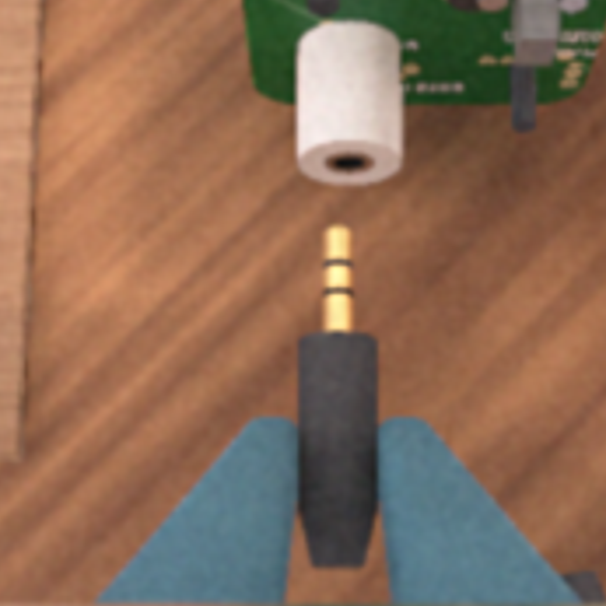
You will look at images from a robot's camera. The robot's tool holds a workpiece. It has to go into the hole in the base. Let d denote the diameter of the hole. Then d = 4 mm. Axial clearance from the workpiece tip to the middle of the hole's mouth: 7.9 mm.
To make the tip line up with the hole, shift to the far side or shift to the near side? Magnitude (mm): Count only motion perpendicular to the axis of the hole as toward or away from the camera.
near side, 2 mm
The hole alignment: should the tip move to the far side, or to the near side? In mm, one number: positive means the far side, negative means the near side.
-2
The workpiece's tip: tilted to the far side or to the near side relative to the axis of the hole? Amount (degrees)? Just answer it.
near side, 1 degree
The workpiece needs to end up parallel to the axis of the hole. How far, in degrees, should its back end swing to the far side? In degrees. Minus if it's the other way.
-1
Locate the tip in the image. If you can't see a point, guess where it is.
[338, 230]
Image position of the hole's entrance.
[349, 162]
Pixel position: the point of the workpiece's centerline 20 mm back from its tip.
[338, 391]
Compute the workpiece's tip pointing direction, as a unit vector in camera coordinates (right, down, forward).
[0.00, -0.98, 0.20]
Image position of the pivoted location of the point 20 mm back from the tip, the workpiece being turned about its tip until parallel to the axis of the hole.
[338, 390]
